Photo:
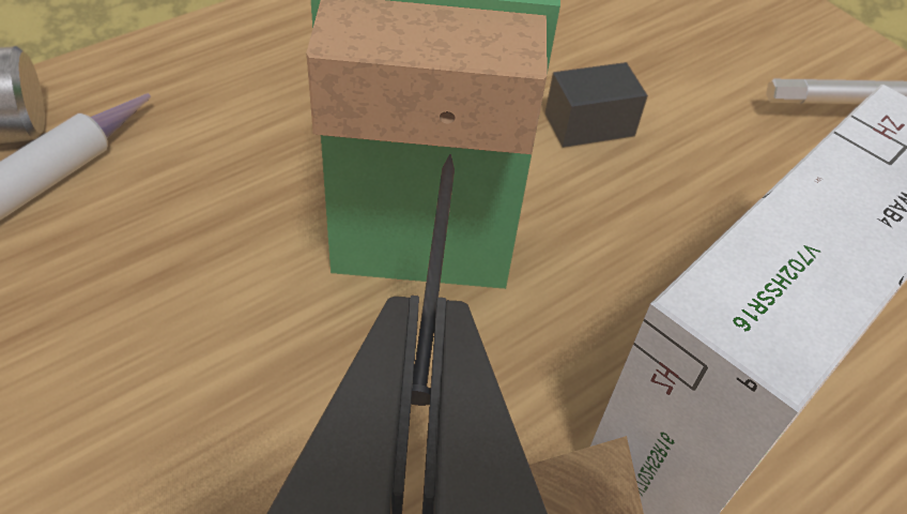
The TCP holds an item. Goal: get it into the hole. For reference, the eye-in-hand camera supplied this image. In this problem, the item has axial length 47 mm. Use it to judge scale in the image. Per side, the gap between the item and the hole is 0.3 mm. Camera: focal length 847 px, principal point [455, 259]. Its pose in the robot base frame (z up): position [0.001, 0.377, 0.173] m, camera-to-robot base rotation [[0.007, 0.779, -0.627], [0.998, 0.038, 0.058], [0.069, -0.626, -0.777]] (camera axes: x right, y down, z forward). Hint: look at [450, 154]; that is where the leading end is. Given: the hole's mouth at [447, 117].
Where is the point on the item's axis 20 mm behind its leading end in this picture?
[437, 247]
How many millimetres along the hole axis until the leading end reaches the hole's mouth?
6.4 mm
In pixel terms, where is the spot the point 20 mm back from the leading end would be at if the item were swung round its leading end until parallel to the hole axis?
[442, 241]
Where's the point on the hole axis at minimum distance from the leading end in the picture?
[444, 142]
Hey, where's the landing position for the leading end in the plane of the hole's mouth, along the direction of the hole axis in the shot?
[452, 129]
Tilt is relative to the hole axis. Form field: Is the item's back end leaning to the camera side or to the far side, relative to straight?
The back end leans 5.2° to the far side.
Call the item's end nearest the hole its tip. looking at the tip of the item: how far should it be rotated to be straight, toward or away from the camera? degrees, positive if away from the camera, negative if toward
+5.2°
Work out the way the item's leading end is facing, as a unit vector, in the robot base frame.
[-0.99, 0.10, 0.09]
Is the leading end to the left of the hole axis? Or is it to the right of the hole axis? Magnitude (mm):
1.1 mm right
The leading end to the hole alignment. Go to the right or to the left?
Left
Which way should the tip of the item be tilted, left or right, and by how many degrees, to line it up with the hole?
Left, 1.8 degrees
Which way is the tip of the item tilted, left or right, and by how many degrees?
Right, 1.8 degrees
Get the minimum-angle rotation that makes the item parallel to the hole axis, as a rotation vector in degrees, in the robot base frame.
[0, -5, 2]
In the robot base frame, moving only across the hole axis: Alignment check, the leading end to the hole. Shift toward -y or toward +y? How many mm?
1.1 mm -y
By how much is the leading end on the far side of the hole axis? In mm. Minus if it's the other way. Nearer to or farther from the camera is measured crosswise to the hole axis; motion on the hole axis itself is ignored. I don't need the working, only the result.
+2.8
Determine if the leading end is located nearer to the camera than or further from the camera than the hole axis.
Further
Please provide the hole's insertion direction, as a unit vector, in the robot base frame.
[-1.00, 0.07, 0.00]
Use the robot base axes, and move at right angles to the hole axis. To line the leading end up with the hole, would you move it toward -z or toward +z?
+z
